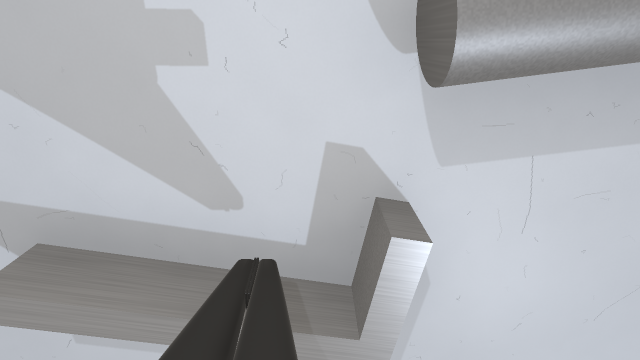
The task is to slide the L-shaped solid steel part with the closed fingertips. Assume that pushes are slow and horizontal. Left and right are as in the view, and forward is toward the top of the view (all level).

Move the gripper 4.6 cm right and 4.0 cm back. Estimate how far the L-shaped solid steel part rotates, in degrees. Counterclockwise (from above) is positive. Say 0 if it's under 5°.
-10
